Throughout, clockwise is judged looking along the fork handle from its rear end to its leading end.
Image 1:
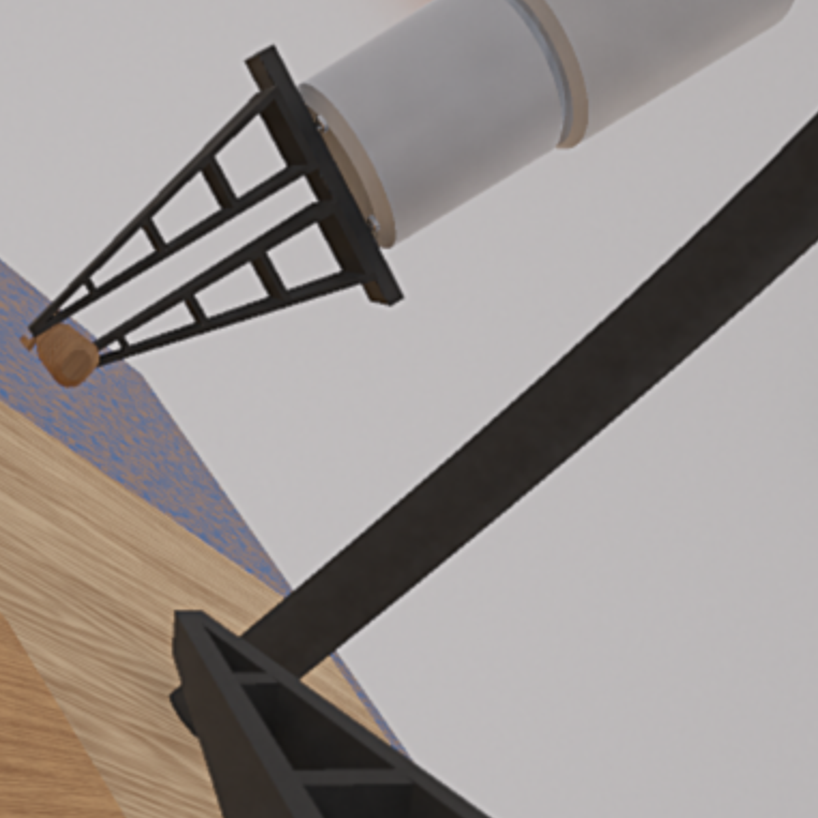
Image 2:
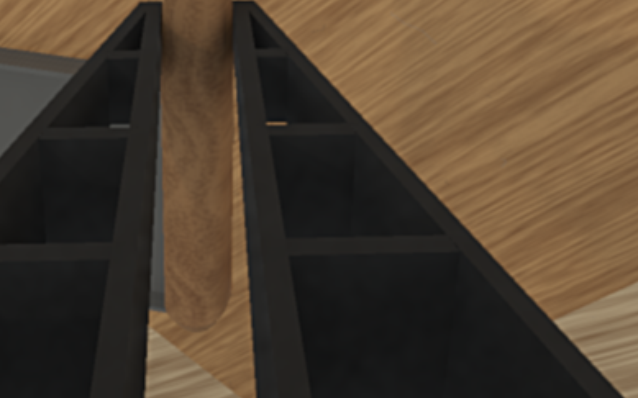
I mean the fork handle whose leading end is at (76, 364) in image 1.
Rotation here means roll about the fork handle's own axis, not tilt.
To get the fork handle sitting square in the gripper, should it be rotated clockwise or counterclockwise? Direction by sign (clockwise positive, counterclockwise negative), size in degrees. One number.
-17.4

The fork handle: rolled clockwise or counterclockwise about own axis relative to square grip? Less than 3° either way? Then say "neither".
Clockwise
